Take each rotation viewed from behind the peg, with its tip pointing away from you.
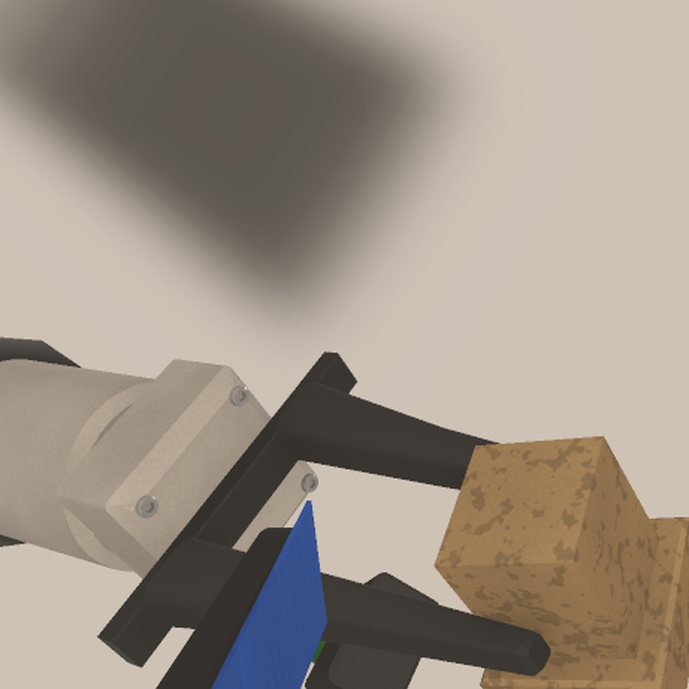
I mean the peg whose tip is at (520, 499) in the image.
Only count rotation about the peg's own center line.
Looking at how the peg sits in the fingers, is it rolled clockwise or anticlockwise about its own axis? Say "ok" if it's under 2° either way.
Clockwise

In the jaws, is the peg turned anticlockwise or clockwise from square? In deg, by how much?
Clockwise, 14°
